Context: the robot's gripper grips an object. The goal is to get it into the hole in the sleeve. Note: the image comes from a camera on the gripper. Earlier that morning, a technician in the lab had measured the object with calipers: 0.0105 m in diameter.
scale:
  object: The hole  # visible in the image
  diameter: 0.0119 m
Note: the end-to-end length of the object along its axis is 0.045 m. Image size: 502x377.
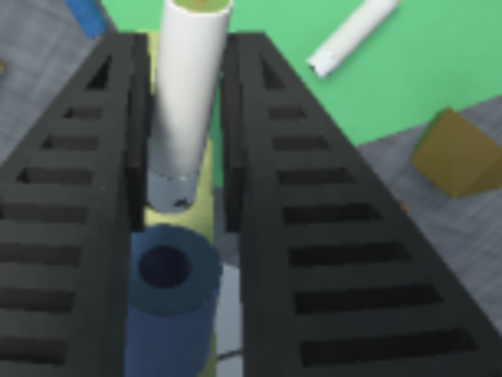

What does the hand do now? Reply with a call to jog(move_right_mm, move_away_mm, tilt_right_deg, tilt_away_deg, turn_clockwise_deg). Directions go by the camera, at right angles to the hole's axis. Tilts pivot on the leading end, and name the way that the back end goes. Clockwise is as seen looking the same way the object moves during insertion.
jog(0.3, 5.8, -5, -4, 0)
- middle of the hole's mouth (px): (164, 266)
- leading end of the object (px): (166, 195)
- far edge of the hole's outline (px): (165, 245)
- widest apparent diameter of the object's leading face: 55 px
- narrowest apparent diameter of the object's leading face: 38 px
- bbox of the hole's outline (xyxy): [137, 245, 191, 288]
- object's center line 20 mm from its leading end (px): (180, 115)
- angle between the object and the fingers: 95°
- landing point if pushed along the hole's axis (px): (161, 288)
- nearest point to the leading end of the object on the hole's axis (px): (169, 172)
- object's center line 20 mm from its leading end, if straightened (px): (170, 119)
